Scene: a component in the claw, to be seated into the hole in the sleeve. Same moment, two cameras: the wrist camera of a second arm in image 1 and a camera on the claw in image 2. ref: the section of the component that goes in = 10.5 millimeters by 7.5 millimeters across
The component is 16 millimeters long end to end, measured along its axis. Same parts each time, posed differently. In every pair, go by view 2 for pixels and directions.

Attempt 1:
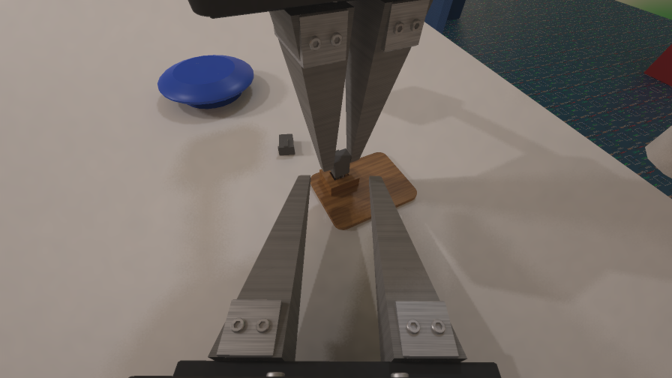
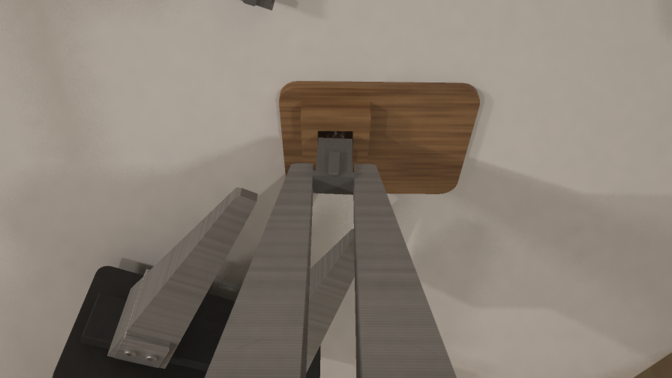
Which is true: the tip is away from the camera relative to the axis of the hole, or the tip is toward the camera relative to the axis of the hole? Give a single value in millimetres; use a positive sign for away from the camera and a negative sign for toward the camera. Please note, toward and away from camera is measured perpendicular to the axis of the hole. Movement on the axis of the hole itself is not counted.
0.3
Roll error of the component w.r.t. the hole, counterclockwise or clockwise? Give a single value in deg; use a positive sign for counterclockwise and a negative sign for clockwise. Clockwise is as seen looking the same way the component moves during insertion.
0
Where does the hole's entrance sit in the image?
[335, 140]

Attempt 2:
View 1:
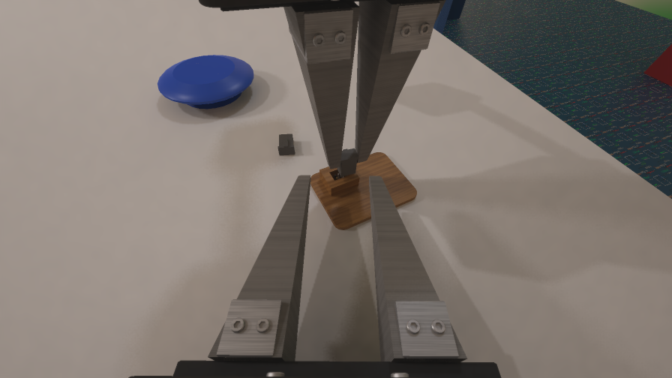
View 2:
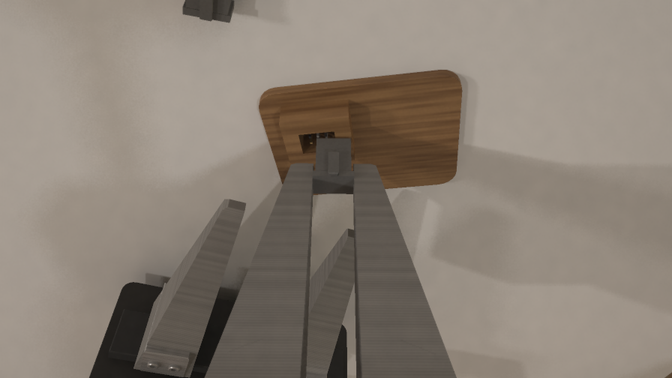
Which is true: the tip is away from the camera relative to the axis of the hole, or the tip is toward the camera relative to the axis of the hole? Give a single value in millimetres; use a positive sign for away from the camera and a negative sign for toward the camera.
0.2
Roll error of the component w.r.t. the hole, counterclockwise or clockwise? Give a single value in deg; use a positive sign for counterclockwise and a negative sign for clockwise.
-8
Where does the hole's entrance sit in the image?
[318, 142]

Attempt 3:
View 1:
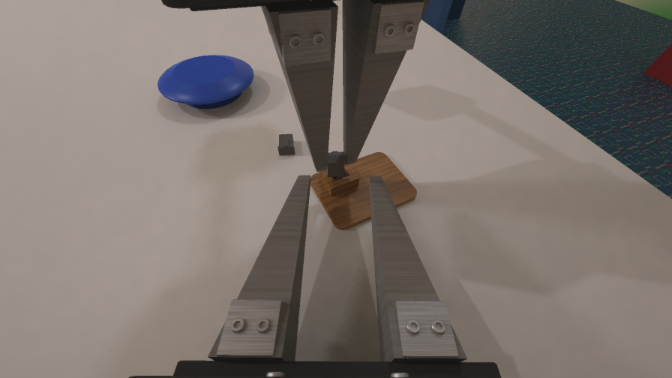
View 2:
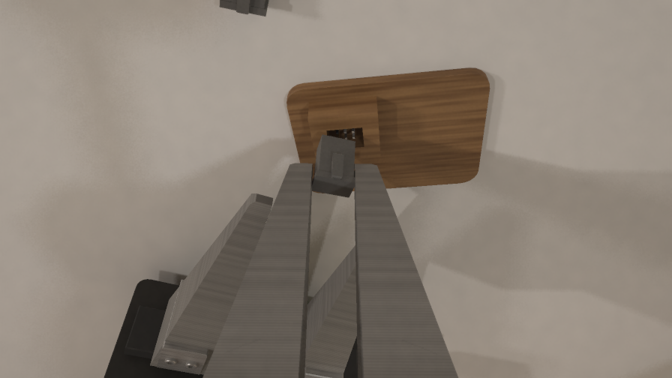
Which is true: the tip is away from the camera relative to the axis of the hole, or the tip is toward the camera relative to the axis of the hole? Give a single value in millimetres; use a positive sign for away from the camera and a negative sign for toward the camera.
0.0
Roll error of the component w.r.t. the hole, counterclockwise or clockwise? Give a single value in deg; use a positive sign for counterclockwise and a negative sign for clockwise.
-21
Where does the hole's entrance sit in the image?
[345, 138]

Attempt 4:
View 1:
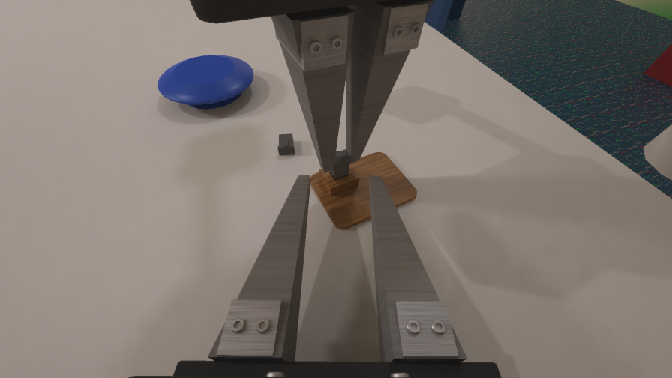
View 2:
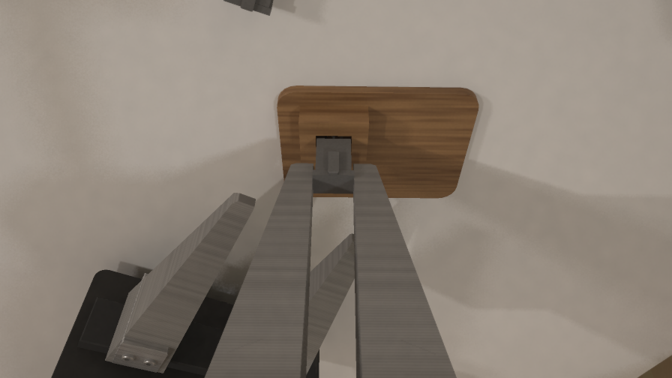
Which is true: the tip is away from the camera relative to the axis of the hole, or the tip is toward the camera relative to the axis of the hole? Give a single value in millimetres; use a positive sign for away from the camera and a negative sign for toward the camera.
0.0
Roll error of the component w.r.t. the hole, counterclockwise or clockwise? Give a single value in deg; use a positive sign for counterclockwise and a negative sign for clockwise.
0
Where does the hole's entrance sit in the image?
[333, 145]

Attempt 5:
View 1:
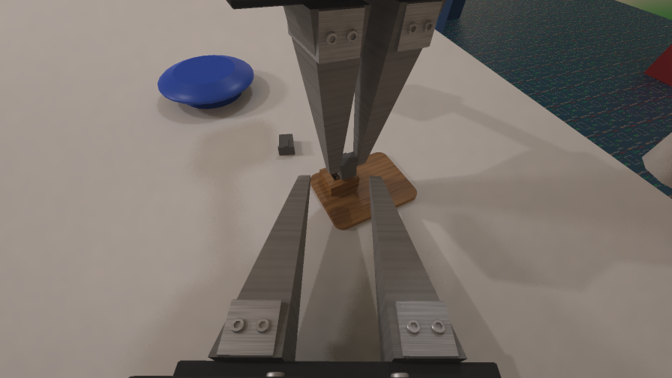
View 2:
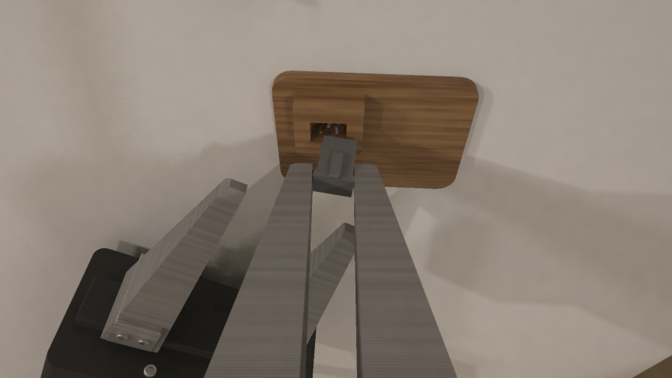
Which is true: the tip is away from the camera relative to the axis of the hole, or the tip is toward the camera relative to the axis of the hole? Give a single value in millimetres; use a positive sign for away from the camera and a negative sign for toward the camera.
3.4
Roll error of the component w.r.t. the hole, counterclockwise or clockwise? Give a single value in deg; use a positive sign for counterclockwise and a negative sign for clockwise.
-5
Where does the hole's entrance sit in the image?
[328, 133]

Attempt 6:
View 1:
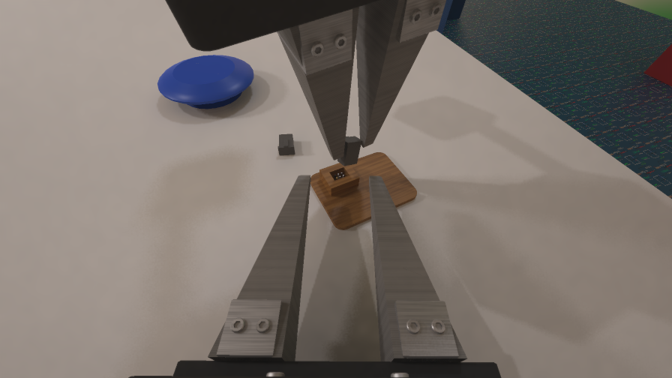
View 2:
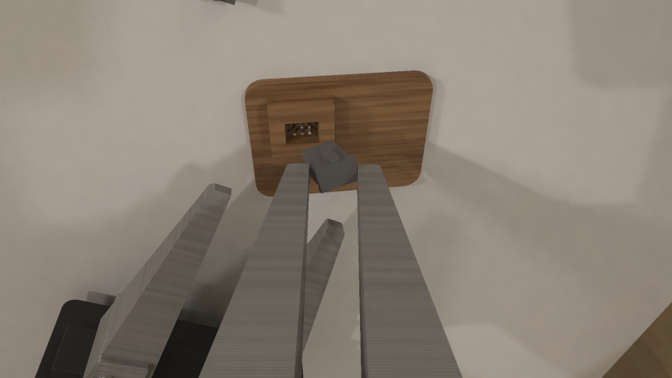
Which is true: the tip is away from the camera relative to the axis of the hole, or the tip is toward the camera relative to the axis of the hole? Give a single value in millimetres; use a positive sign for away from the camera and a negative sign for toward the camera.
2.1
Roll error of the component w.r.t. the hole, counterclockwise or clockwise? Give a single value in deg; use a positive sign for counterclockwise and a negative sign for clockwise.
6
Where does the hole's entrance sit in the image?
[302, 133]
